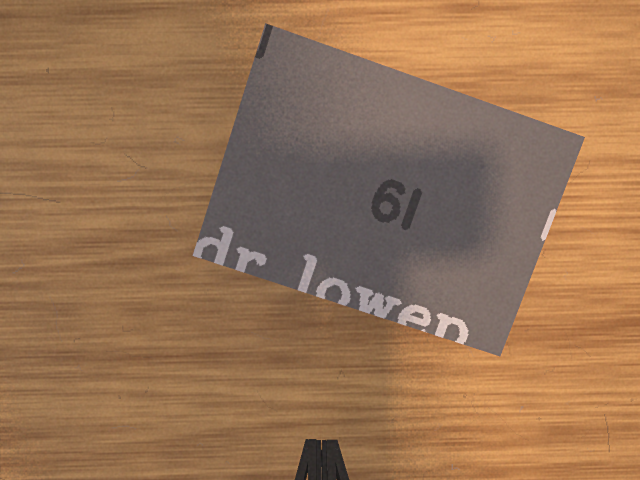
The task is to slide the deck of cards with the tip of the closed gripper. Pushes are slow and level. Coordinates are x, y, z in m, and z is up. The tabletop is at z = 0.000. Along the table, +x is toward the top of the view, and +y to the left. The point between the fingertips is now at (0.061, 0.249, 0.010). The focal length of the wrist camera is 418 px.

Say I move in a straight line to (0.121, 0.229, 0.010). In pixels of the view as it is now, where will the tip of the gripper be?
(392, 246)

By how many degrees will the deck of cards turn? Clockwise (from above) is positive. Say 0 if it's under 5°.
-12

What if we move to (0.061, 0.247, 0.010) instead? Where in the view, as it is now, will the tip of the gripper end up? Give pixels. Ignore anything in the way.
(328, 444)
